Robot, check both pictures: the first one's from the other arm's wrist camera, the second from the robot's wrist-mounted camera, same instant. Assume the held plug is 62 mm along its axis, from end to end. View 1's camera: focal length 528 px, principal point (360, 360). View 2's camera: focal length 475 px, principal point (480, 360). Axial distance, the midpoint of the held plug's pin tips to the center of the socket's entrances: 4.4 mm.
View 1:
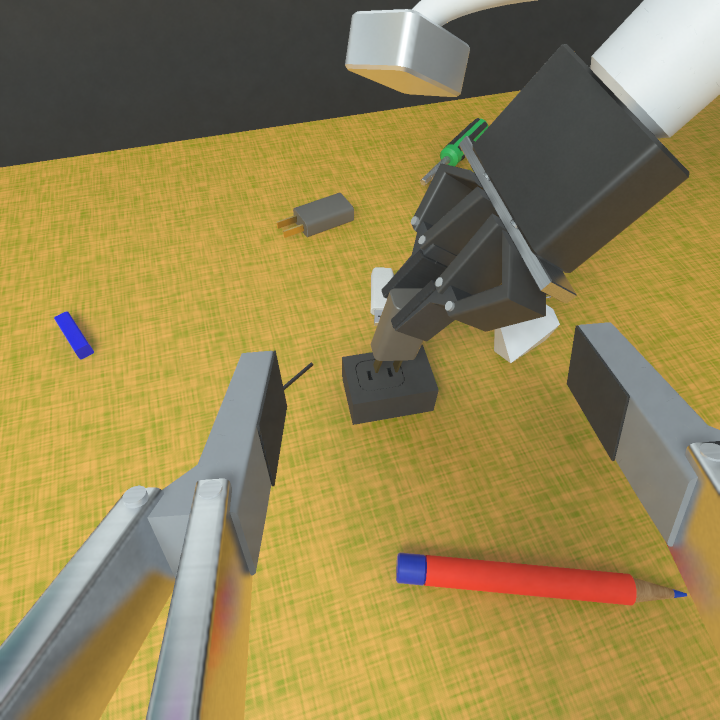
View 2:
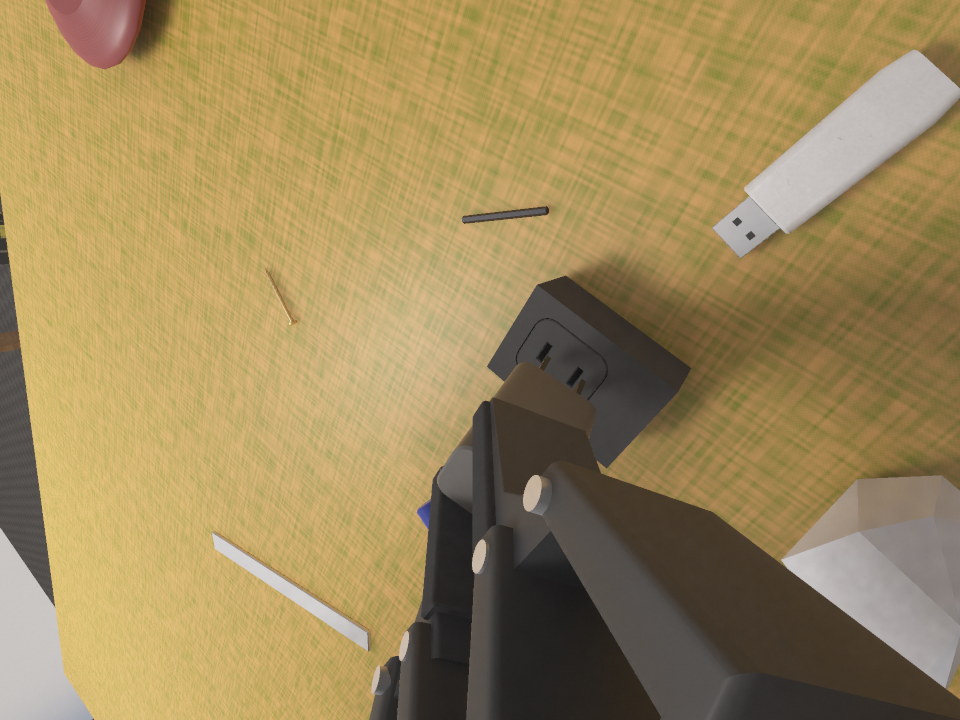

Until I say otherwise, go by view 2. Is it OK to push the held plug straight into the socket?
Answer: No. Tilt the held plug's rear end 10° left and 6° toward the top of the picture, pivoting on its tip. Move the held plug 3 mm left and 2 mm toward the top of the picture. Then guide it straight in.
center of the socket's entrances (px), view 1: (379, 373)
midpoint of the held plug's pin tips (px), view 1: (385, 368)
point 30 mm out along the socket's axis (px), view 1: (382, 343)
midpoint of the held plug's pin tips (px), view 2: (561, 375)
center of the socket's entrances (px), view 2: (559, 364)
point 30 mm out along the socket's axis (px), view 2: (517, 394)
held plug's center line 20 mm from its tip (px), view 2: (546, 405)
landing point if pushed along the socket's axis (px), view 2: (566, 371)
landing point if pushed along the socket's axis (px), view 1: (384, 373)

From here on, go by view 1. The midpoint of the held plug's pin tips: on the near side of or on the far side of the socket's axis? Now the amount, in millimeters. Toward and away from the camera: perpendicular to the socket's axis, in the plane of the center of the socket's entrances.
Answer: far side, 1 mm

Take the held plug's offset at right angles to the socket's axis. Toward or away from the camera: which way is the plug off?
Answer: Away from the camera
